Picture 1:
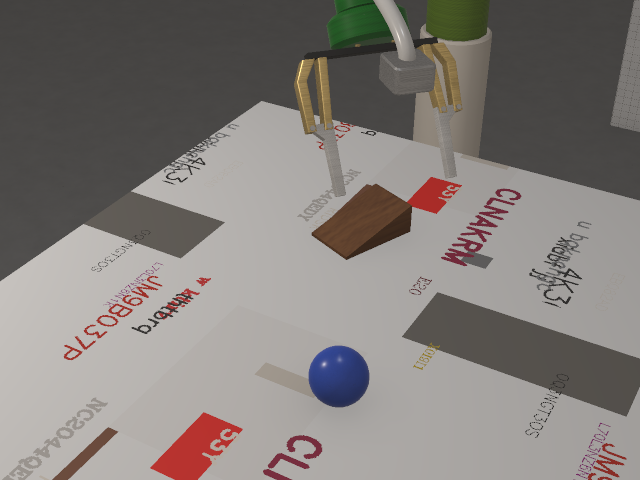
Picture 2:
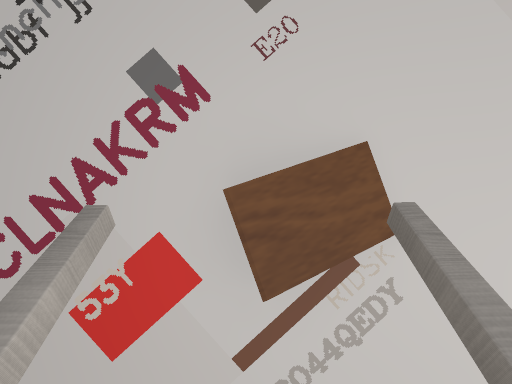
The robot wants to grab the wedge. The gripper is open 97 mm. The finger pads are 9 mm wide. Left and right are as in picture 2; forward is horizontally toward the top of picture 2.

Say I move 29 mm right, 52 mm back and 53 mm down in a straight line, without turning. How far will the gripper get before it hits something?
About 62 mm
